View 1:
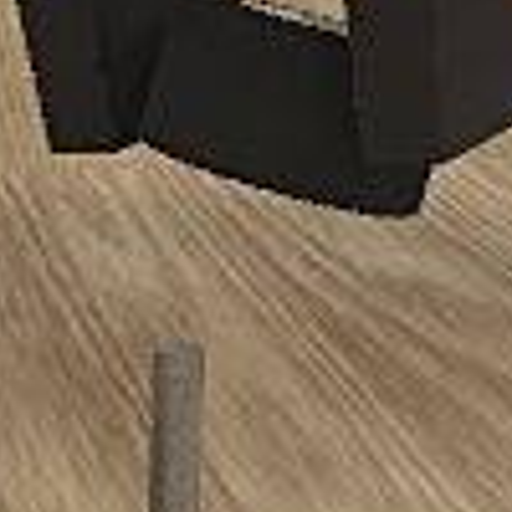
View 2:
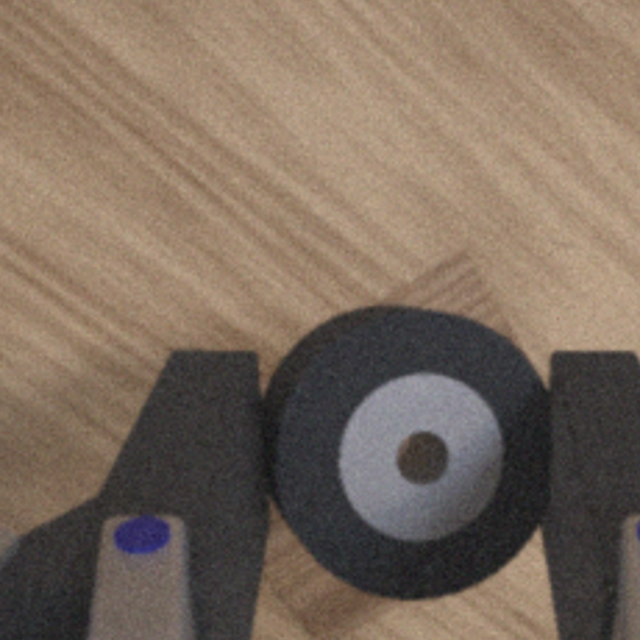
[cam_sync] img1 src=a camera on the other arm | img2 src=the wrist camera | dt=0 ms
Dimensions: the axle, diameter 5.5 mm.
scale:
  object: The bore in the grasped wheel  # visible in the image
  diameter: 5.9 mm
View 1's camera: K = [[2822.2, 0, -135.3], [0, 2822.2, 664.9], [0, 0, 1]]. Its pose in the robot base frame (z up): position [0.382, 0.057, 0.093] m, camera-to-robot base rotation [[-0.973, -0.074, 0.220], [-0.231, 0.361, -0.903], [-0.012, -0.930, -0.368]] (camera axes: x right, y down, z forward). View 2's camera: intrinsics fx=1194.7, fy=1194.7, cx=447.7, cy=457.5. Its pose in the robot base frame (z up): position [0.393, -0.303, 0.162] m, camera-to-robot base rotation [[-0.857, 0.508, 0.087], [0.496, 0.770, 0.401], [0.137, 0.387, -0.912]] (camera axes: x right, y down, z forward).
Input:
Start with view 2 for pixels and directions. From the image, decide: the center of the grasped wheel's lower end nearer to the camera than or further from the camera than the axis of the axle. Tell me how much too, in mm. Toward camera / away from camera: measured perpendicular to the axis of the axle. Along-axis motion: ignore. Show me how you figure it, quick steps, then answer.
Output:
View 2: leading end at (386, 436), axle at (419, 556)
View 1: leading end at (276, 178), axle at (178, 348)
Let g be the gap along the axis, d the offset away from view 2's camera, and s the offset to the right in view 2
s ≈ -0.4 mm
In view 2 it looks -15.0 mm out along the axis: 0.47 g + 0.88 d = -15.0
In view 1 it looks 18.6 mm out along the axis: 0.97 g - 0.24 d - 0.11 s = 18.6
Solving: g = 13.2 mm, d = -24.1 mm
=> 24.1 mm nearer
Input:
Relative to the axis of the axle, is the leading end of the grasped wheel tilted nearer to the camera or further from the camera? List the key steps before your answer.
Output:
Leading end at (386, 436)
10 mm back along its center line: (406, 448)
If it were straight, that would be at (394, 468)
The difference has a component of 15.3 px nearer to the camera
At about 8.1 px/mm, that's 15.3 / 8.1 = 1.9 mm
Its rear end leans asin(1.9 / 10) = 11° that way, so its leading end points further from the camera
=> further
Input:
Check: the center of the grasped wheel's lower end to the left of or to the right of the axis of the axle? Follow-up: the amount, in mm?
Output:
0.4 mm left
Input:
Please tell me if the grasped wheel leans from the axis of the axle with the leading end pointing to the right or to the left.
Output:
left
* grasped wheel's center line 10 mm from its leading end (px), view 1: (303, 87)
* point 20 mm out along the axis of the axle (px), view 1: (184, 156)
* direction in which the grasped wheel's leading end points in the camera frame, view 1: [-0.25, 0.92, 0.30]
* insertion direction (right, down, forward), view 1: [0.01, 0.93, 0.37]
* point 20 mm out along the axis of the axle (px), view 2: (438, 630)
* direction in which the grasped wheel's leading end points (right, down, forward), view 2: [-0.28, -0.16, 0.95]
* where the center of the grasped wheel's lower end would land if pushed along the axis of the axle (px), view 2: (377, 398)
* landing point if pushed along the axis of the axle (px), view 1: (271, 297)
